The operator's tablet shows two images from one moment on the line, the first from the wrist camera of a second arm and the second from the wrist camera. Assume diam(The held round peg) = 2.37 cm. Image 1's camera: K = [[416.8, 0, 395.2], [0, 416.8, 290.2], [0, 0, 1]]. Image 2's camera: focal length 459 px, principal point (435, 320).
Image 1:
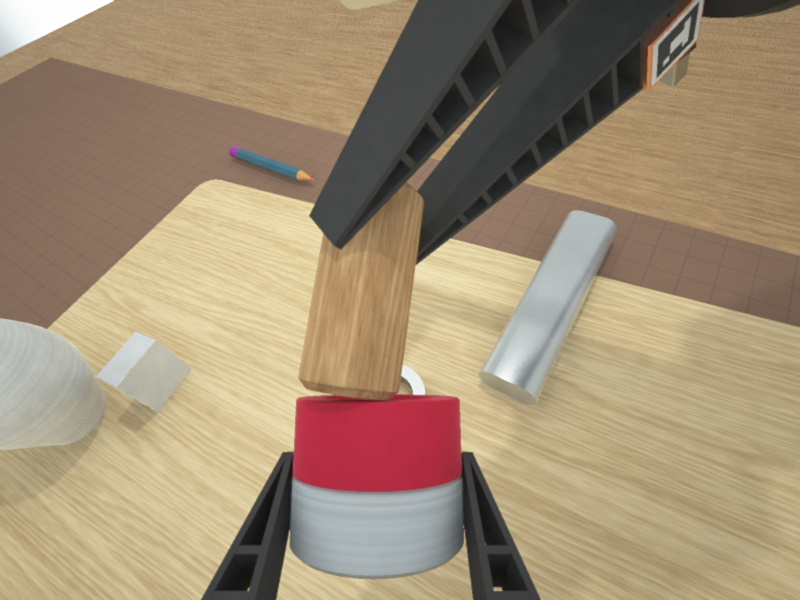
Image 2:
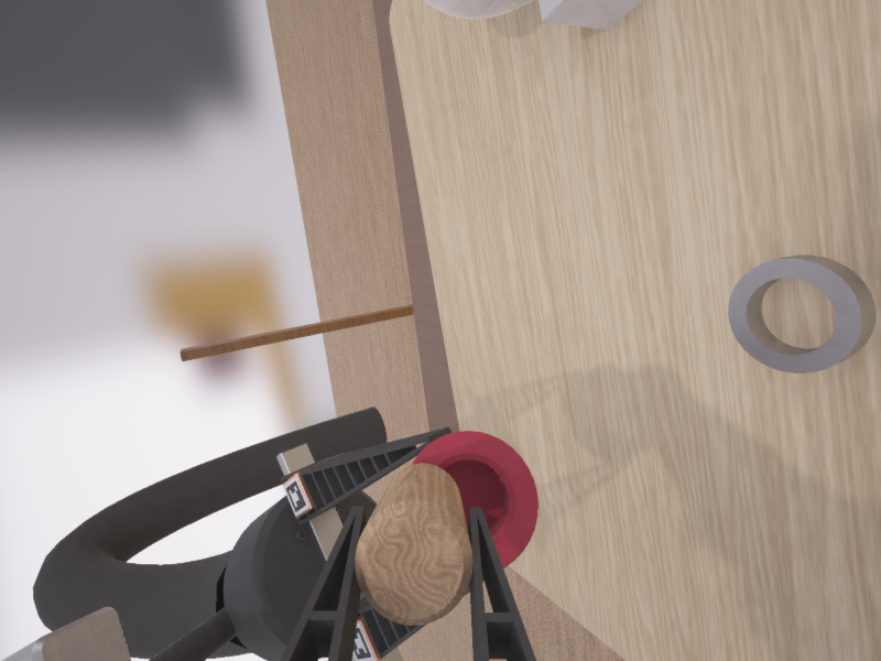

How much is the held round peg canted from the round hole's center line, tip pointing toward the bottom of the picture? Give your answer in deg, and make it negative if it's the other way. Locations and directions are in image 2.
-7
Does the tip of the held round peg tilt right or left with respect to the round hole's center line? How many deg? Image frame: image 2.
3° left
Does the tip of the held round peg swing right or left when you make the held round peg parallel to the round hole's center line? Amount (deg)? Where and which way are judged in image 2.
3° right
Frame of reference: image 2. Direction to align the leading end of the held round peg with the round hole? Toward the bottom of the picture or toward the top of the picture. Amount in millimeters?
0.3 mm up
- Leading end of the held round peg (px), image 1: (347, 393)
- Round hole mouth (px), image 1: (378, 397)
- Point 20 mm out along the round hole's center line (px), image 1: (379, 321)
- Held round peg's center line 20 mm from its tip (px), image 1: (360, 308)
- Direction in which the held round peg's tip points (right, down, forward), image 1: [-0.13, 0.97, -0.18]
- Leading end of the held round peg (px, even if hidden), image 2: (422, 502)
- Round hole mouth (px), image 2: (469, 501)
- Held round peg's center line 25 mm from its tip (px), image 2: (418, 526)
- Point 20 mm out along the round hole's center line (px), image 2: (470, 509)
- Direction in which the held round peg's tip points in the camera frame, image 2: [0.01, 0.15, 0.99]
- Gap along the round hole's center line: 1.5 mm
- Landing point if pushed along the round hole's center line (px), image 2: (422, 501)
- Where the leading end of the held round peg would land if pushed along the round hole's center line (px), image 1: (347, 399)
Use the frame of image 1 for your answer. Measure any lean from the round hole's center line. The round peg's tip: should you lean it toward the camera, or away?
toward
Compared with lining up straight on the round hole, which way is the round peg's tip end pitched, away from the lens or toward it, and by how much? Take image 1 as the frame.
Away from the lens, 2°
